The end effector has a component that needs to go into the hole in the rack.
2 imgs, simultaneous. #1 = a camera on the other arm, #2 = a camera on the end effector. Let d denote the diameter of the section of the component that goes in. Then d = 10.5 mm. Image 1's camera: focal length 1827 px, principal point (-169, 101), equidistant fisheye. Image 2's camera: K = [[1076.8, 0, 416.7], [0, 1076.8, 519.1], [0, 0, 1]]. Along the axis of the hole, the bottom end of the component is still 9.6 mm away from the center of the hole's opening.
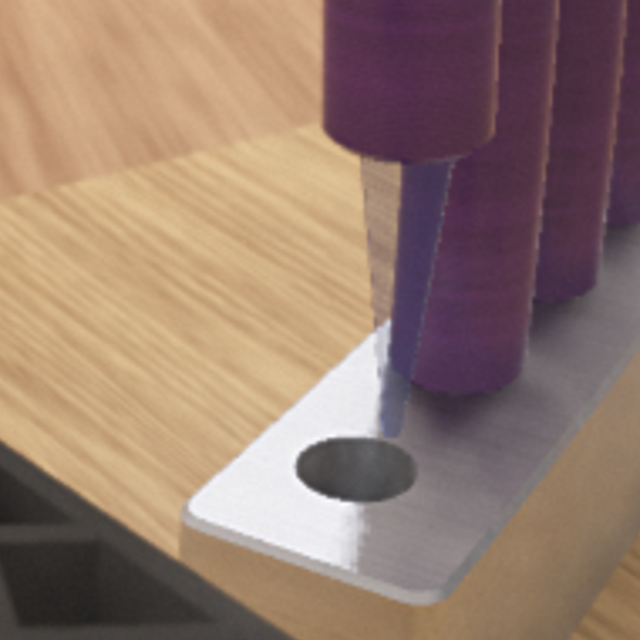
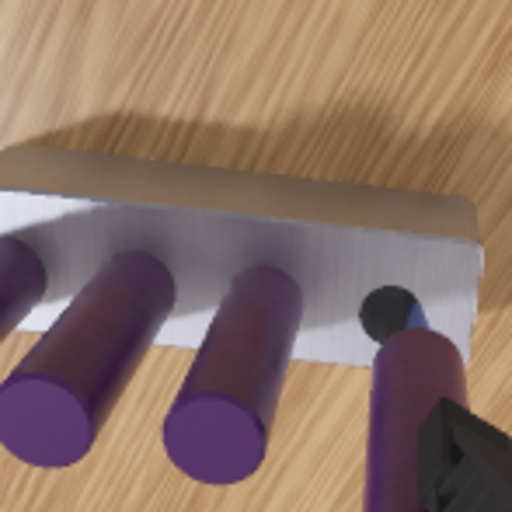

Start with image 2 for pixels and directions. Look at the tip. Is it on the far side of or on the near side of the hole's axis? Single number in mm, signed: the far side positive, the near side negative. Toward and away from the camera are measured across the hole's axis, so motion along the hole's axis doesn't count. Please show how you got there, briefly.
Image 2: tip at (416, 306), hole at (391, 316)
Image 1: tip at (391, 433), hole at (356, 468)
Let g be the gap along the axis, d the offset away from image 2's camera, and s the offset to the right in image 2
s ≈ 5.8 mm
In image 2 it looks -2.5 mm out along the axis: 0.33 g + 0.94 d - 0.03 s = -2.5
In image 1 it looks 4.2 mm out along the axis: 0.85 g + 0.18 d - 0.5 s = 4.2
Solving: g = 9.6 mm, d = -5.8 mm
So: -5.8
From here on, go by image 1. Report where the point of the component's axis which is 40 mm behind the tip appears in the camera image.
(409, 94)
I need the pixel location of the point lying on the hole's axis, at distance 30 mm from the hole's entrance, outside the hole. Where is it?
(373, 236)
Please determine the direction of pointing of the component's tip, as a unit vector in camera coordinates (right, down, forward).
[0.08, 0.93, 0.35]
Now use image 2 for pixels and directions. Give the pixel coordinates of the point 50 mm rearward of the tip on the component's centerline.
(418, 401)
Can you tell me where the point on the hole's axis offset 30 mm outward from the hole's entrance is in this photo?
(388, 364)
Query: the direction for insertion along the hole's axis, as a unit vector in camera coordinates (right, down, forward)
[0.00, -0.50, 0.87]
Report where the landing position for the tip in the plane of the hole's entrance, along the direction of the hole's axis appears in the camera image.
(416, 292)
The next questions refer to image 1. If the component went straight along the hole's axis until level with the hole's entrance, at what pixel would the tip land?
(383, 505)
